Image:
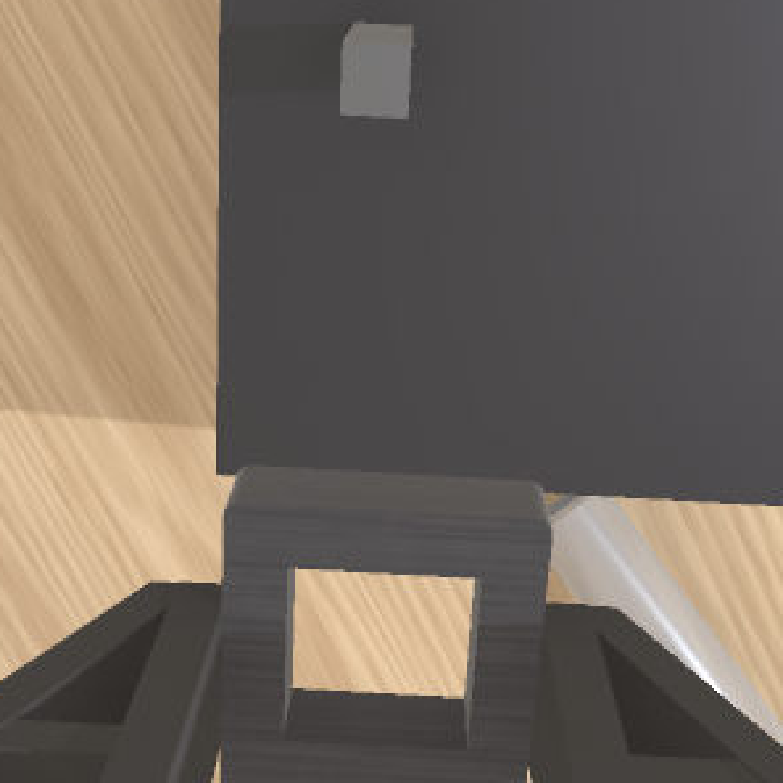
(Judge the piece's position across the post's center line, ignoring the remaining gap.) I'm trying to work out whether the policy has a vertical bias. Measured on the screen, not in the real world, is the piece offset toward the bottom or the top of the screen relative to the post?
Bottom
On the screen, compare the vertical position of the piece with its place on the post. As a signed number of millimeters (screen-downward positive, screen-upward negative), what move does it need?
-20.4 mm
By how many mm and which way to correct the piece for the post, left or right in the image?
2.8 mm left
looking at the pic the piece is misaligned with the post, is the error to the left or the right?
to the right
